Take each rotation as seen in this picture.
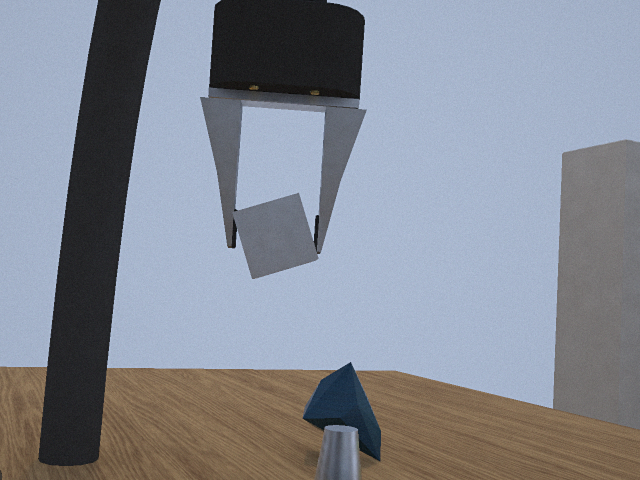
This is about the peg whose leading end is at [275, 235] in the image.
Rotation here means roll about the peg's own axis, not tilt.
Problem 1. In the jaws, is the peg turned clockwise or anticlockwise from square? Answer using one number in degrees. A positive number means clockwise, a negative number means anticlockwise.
-20
